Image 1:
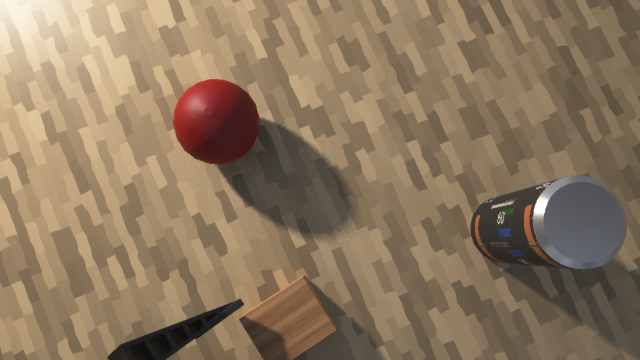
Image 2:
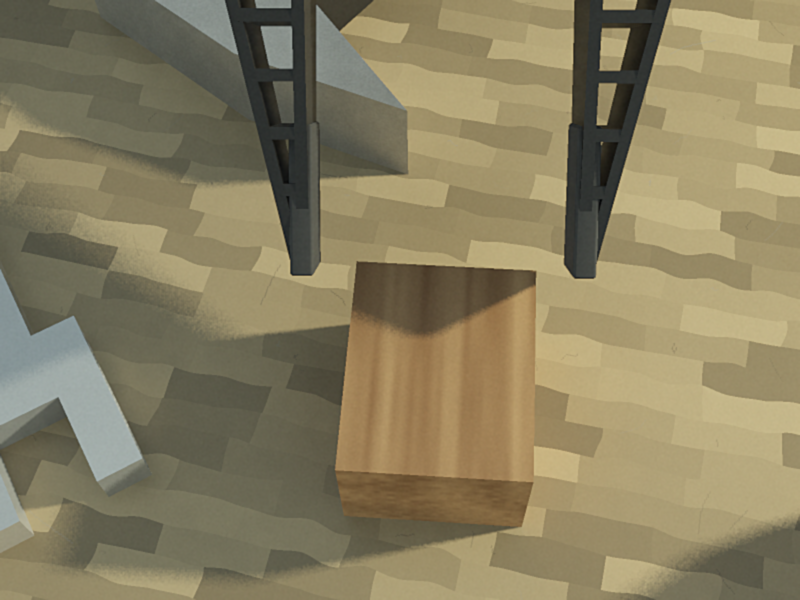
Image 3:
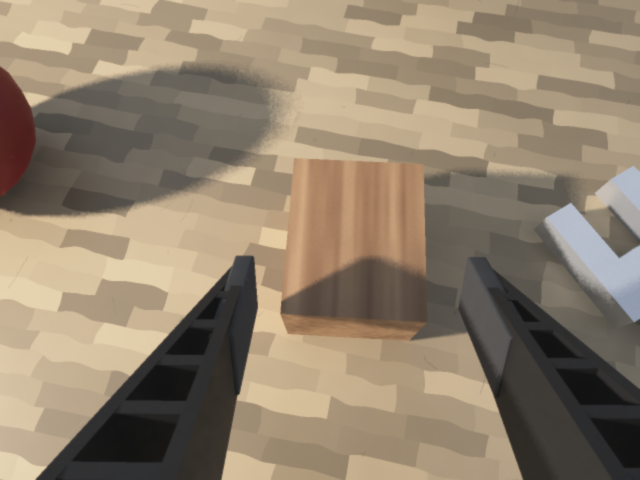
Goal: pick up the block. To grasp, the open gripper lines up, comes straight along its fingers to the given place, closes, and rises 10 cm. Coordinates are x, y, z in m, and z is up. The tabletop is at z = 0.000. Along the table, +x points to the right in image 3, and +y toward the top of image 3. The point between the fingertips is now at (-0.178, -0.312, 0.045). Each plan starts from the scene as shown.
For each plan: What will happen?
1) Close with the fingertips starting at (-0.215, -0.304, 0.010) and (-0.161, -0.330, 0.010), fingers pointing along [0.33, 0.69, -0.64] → A finger hits the hammer on the way in.
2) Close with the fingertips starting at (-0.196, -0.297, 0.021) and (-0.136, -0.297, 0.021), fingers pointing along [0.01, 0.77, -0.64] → A finger hits the block on the way in.
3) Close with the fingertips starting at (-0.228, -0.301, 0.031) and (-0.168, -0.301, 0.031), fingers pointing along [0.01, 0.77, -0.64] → A finger hits the block on the way in.
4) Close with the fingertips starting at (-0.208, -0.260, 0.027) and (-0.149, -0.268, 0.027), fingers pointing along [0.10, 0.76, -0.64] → It's held firmly, and lifts cleanly.
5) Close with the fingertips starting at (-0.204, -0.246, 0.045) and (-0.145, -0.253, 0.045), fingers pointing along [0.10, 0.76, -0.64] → The fingers miss it, and close on air.
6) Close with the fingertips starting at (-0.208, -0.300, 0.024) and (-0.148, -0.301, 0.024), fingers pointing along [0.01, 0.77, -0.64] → It's held firmly, and lifts cleanly.
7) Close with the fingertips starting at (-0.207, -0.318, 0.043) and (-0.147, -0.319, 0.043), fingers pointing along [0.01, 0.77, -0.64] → The fingers miss it, and close on air.
